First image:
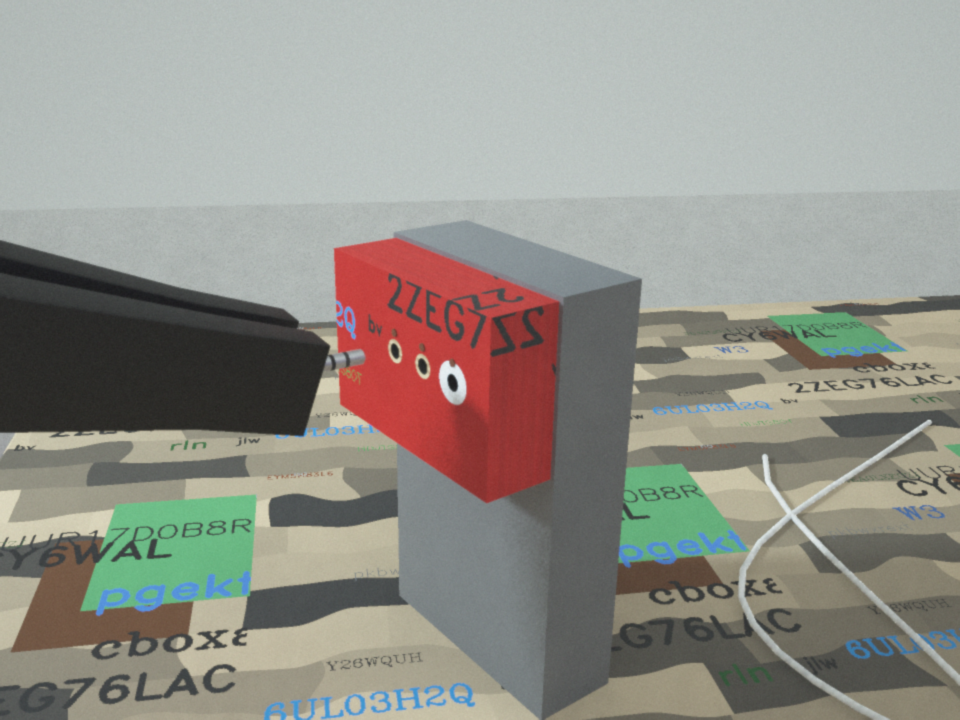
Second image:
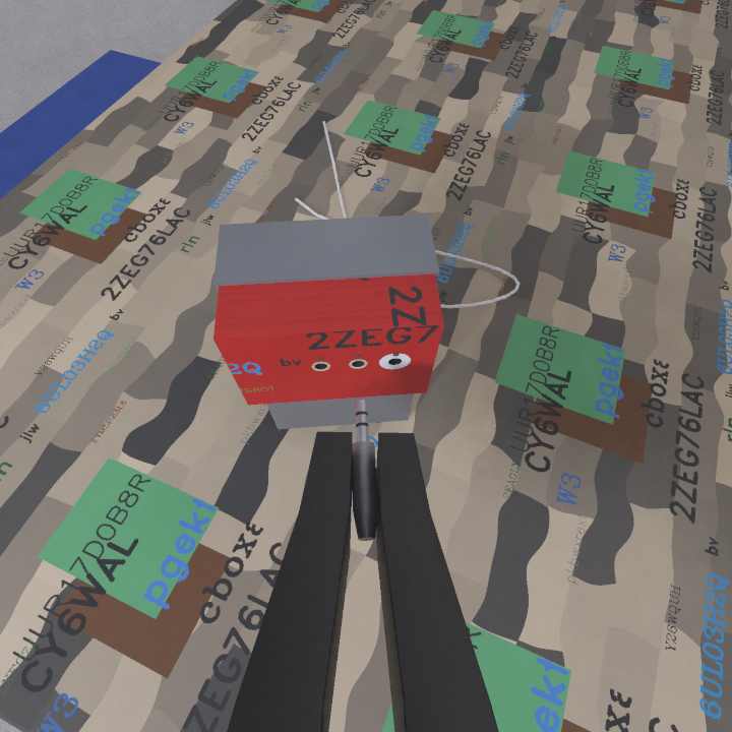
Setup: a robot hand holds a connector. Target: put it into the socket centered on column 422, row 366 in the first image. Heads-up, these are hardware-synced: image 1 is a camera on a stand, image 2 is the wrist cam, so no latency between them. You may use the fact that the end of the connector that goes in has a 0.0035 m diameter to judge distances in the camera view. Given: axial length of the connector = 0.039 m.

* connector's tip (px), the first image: (363,356)
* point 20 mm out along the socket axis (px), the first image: (349,385)
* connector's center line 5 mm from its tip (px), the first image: (343,360)
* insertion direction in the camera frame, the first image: [0.79, -0.21, 0.57]
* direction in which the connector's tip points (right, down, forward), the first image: [0.81, -0.18, 0.56]
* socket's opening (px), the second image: (358,363)
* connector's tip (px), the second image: (361,400)
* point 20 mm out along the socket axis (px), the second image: (362,421)
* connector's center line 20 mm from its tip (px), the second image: (363,466)
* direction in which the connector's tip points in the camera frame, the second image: [-0.05, -0.85, 0.52]
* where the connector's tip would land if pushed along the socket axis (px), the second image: (357,354)
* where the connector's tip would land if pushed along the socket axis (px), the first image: (422,341)
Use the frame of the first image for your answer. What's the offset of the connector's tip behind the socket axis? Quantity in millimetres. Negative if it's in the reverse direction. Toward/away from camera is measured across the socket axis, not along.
-2.6
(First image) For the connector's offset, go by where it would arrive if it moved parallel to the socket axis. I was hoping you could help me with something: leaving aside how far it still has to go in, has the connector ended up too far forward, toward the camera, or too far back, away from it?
forward
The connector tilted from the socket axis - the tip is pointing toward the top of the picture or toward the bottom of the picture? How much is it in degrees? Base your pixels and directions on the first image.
2° down
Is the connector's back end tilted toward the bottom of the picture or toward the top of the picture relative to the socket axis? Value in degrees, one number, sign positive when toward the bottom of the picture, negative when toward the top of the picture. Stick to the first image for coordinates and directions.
-2
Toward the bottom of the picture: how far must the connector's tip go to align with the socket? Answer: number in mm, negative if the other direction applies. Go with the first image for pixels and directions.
5.6
